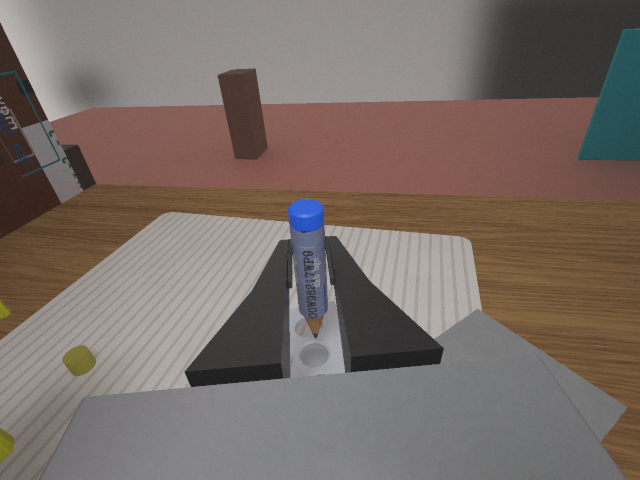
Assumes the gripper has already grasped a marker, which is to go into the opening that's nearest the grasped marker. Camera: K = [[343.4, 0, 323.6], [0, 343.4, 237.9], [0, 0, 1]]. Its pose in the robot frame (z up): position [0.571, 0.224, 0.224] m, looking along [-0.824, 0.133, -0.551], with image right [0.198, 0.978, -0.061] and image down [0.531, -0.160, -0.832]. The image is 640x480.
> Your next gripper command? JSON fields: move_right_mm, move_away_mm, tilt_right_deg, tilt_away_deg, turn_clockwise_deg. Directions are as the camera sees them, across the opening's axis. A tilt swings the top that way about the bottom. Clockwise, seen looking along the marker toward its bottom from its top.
{"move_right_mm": -2.3, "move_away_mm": -0.9, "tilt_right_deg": -1, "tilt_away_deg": 1, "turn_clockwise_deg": 0}

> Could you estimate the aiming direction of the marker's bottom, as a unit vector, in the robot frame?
[-0.01, -0.02, -1.00]

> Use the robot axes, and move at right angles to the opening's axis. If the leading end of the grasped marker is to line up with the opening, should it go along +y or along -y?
-y

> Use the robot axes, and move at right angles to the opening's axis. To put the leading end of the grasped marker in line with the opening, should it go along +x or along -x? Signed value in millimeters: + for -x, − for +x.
-1
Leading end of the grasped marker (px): (315, 337)
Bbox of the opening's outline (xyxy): [299, 341, 328, 365]
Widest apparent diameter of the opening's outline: 29 px
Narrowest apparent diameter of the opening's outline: 24 px
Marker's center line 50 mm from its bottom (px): (311, 276)
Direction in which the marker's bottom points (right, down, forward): [0.04, 0.83, 0.56]
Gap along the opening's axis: 14 mm
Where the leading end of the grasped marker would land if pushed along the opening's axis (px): (317, 351)
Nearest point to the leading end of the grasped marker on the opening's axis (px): (312, 338)
